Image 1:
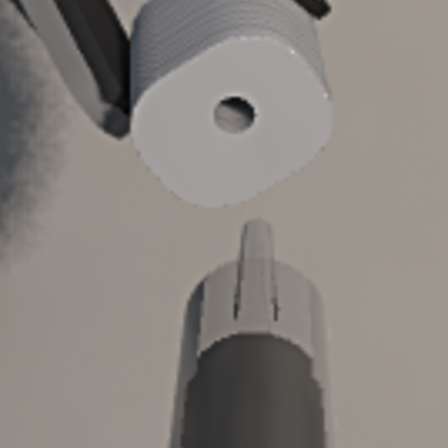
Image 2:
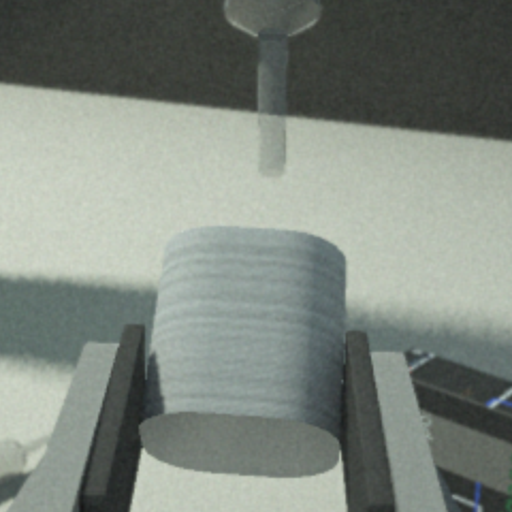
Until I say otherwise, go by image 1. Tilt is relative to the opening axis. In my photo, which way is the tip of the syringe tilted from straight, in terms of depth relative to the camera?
Away from the camera

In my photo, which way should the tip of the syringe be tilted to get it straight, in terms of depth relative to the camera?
Toward the camera

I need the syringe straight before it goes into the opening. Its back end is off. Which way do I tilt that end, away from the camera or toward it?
Away from the camera.

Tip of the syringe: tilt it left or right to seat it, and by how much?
Left by 3°

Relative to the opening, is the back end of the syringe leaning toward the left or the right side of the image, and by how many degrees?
Toward the left side, 3 degrees

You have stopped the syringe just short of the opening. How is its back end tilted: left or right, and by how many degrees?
Left, 3°

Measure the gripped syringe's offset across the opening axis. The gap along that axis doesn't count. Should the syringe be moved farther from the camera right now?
No

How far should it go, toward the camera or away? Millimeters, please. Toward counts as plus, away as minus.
+5.0 mm

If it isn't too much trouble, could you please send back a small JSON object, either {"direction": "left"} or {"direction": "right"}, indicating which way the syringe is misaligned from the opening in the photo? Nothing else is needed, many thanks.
{"direction": "right"}

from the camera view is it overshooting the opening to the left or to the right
to the right
